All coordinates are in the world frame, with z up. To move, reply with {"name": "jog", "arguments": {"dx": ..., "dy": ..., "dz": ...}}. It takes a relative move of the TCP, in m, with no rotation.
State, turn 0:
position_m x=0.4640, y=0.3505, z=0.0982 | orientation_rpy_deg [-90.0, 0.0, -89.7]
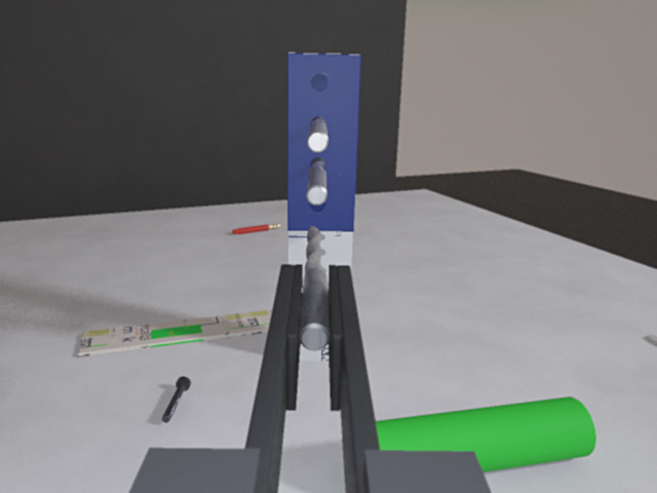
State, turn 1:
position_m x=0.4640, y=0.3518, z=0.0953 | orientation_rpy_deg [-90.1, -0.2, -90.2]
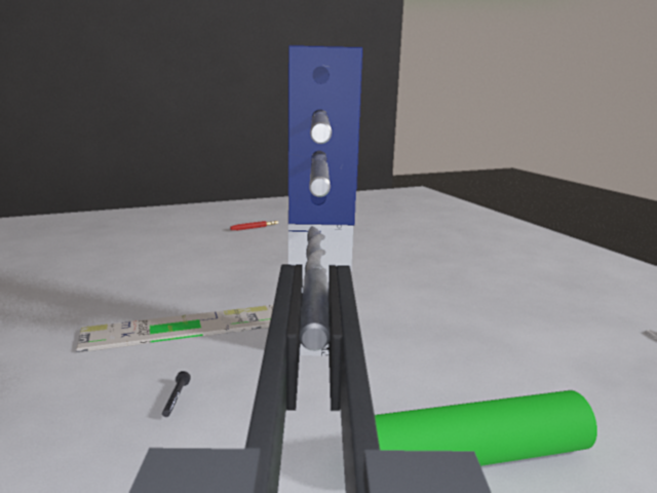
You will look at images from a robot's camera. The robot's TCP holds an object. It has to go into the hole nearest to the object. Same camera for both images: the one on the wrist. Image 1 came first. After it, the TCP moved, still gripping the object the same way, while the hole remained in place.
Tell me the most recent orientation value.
[-90.1, -0.2, -90.2]

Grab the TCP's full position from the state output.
x=0.4640, y=0.3518, z=0.0953

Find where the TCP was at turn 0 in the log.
x=0.4640, y=0.3505, z=0.0982

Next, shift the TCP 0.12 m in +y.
{"name": "jog", "arguments": {"dx": 0.0000, "dy": 0.1200, "dz": 0.0000}}
